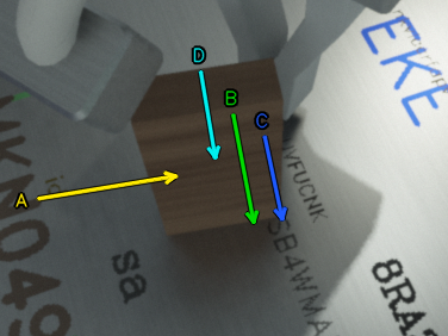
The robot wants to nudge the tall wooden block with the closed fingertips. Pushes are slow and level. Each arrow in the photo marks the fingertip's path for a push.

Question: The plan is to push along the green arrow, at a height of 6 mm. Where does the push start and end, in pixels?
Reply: From [233, 115] to [253, 222]

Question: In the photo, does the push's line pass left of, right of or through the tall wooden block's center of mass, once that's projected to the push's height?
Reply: Right of it

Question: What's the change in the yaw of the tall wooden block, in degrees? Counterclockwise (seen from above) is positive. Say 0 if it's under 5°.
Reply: -46
